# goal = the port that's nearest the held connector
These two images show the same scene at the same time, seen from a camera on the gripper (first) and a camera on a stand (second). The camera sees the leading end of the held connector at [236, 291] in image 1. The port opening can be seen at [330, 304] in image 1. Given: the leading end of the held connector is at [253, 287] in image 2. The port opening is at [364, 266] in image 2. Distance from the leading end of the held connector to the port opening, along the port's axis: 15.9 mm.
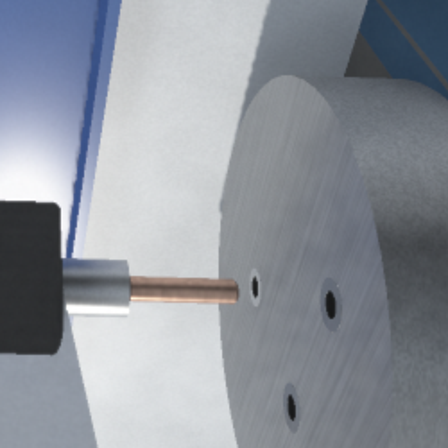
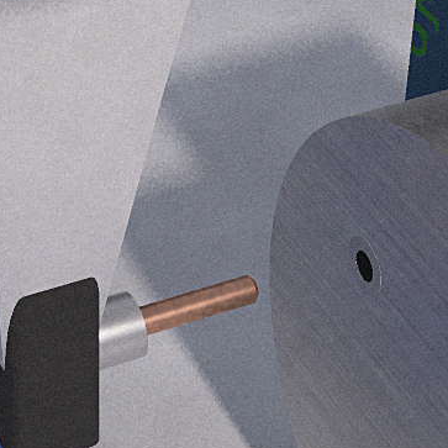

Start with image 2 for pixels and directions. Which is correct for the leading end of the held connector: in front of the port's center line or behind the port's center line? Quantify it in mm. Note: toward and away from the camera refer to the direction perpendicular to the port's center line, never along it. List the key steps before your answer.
Image 2: tip at [253, 287], port at [364, 266]
Image 1: tip at [236, 291], port at [330, 304]
Let g be the gap along the axis, d the offset away from image 2's camera, and s the offset downward in image 2
s ≈ -1.5 mm
In image 2 it looks 15.2 mm out along the axis: 0.9 g + 0.43 d = 15.2
In image 1 it looks -1.7 mm across the axis (down is positive): -1.0 d - 0.08 s = -1.7
Solving: g = 16.0 mm, d = 1.8 mm
Answer: Behind, 1.8 mm

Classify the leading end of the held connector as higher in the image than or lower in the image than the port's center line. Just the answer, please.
Higher
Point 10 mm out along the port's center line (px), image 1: [270, 303]
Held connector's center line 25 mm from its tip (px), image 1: [83, 287]
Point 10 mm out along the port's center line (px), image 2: [300, 285]
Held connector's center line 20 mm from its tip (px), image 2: [119, 328]
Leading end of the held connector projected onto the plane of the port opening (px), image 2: [355, 257]
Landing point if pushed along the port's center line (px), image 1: [334, 294]
